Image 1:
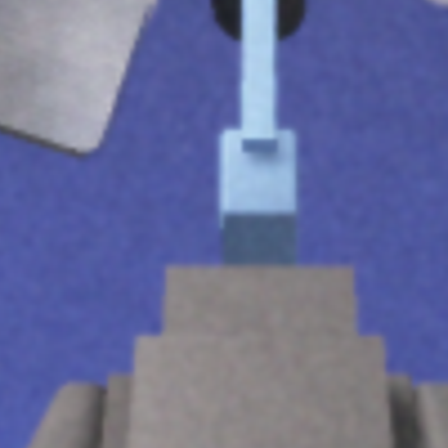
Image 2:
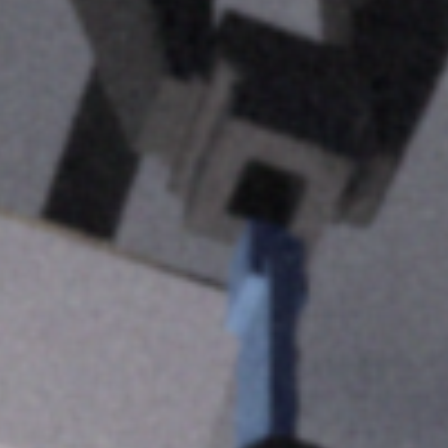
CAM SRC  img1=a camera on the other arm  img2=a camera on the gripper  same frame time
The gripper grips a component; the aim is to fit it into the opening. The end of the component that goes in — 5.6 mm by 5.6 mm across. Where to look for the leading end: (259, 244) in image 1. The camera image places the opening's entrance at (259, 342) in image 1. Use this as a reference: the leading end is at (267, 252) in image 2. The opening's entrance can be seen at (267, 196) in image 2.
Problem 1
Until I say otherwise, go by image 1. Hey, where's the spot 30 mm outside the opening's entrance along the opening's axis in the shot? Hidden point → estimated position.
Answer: (259, 110)
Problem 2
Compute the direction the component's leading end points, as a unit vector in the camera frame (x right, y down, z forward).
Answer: [0.00, 0.45, -0.89]
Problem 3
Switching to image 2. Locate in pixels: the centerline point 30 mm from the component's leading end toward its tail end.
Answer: (266, 433)
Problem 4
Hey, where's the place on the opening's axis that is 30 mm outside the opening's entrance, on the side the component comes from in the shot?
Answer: (266, 357)
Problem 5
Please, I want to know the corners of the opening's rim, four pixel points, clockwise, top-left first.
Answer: (248, 156), (311, 178), (286, 235), (223, 213)
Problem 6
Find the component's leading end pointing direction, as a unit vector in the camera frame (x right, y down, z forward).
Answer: [-0.01, -0.45, 0.89]
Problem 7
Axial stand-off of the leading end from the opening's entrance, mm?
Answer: 11.8 mm
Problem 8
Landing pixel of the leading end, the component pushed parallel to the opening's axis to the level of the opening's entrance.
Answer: (268, 194)
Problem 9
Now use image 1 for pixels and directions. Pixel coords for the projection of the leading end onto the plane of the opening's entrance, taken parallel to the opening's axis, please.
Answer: (259, 344)
